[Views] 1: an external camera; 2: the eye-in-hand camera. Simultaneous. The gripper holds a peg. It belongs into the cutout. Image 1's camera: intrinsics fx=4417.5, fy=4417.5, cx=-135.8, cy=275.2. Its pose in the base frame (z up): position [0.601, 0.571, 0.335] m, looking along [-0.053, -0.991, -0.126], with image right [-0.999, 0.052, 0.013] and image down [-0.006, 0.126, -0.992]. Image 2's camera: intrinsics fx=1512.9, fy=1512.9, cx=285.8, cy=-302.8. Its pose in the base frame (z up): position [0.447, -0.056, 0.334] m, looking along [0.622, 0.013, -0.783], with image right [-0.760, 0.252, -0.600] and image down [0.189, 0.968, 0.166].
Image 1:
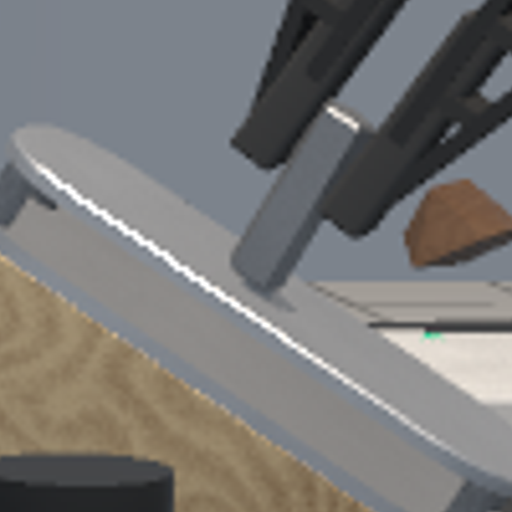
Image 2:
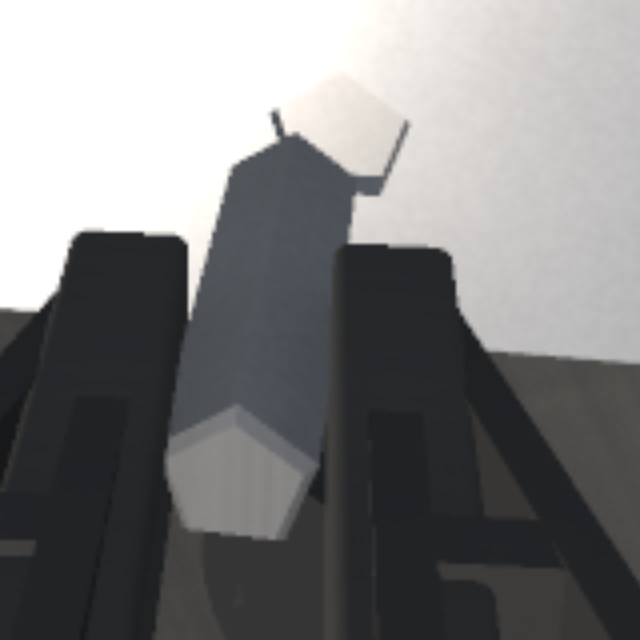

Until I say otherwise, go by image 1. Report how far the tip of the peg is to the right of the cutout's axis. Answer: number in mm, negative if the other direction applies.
-3

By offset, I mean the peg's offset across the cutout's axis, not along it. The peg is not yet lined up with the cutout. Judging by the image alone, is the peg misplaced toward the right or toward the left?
Toward the left

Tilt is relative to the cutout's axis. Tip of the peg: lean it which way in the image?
Left

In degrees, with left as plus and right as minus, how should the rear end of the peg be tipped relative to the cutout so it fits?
-2°

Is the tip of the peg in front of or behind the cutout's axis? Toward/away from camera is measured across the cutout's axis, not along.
In front

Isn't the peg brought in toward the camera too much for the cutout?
Yes

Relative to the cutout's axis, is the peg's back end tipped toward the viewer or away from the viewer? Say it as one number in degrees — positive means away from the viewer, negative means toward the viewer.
-2

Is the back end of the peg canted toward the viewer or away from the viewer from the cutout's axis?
Toward
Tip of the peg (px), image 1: (251, 276)
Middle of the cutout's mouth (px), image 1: (267, 294)
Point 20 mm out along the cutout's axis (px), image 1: (346, 173)
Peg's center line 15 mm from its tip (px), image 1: (307, 184)
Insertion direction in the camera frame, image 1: [-0.51, 0.82, 0.26]
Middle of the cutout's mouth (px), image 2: (339, 138)
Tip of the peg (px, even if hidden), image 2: (294, 185)
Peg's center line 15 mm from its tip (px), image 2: (264, 334)
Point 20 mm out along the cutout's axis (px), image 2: (316, 324)
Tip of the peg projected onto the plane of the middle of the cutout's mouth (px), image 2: (296, 173)
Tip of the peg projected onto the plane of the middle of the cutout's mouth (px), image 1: (246, 285)

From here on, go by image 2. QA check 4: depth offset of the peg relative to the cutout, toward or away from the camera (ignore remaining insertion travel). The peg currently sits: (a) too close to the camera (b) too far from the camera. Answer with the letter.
b
